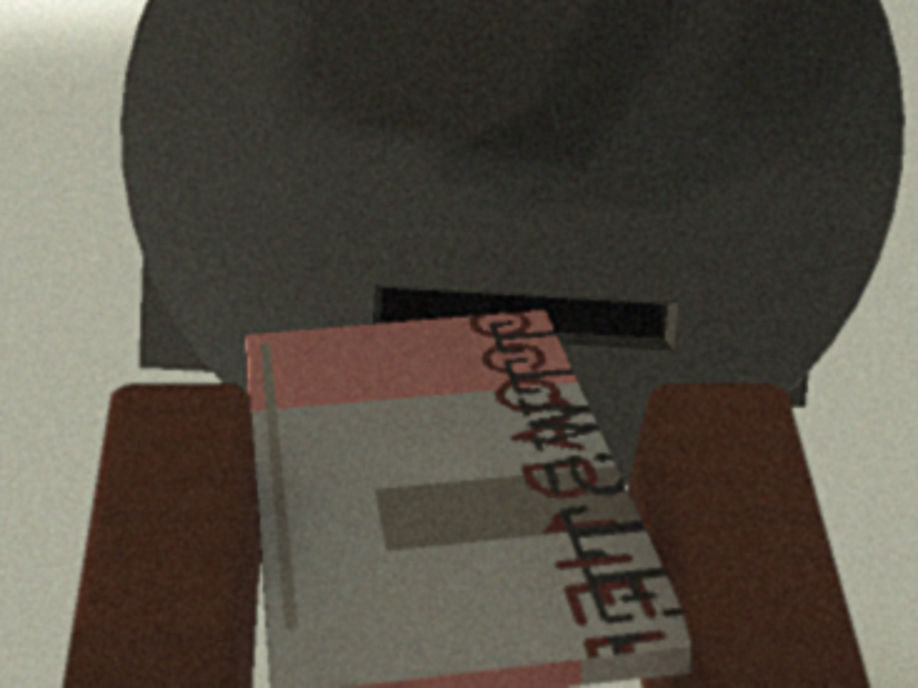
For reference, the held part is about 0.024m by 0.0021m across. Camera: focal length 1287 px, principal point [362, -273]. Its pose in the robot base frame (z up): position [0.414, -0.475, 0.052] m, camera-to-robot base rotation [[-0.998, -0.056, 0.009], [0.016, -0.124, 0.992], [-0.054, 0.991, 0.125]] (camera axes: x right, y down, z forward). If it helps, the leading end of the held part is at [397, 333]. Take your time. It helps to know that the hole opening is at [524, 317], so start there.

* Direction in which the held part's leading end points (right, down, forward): [-0.13, -0.14, 0.98]
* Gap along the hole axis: 9.6 mm
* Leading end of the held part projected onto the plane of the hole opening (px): [396, 268]
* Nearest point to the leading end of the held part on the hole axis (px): [537, 387]
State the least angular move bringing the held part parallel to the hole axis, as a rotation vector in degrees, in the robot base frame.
[1, 0, 8]
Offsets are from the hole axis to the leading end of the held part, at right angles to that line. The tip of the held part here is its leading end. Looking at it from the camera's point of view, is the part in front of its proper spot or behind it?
front
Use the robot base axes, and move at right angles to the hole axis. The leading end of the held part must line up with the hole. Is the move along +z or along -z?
+z
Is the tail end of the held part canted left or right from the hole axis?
Right
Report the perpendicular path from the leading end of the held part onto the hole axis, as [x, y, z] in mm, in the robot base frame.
[-11.5, 0.0, 3.9]
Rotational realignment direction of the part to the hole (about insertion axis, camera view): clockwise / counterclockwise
clockwise
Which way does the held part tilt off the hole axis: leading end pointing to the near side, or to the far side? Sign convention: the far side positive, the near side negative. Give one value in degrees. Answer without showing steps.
-2
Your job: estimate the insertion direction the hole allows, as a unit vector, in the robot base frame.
[0.00, 1.00, 0.00]
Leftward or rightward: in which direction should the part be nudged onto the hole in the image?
Rightward
